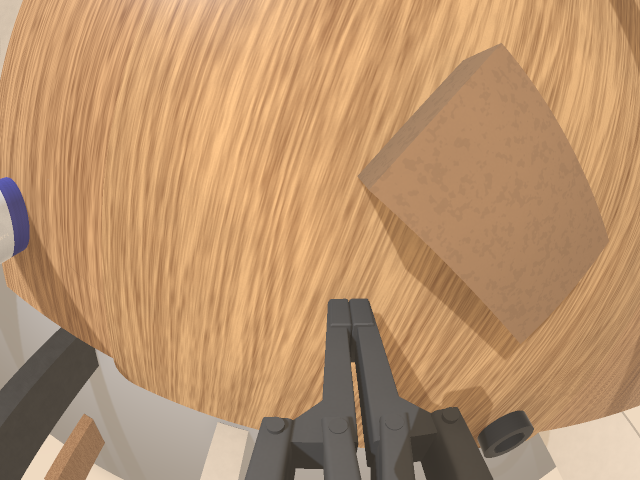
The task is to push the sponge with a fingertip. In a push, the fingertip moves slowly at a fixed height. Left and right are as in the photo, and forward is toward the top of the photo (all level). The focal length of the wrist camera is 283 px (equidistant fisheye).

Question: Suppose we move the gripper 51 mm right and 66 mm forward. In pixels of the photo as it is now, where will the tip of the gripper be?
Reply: (482, 168)

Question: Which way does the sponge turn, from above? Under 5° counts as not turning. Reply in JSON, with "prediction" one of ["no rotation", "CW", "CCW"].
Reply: {"prediction": "CW"}
